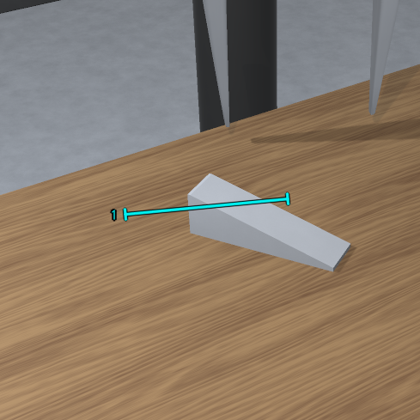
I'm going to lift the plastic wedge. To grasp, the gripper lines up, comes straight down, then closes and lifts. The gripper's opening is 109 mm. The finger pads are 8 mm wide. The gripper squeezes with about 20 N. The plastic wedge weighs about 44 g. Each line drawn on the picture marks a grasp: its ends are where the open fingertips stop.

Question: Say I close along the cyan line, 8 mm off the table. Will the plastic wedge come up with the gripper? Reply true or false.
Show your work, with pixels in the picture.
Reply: Open fingertips: (125, 214) and (287, 198)
Way in: clear.
The fingers overlap it by 22 mm from their tips.
They meet a corner or a slope.
That's too steep for friction to hold.
Answer: false
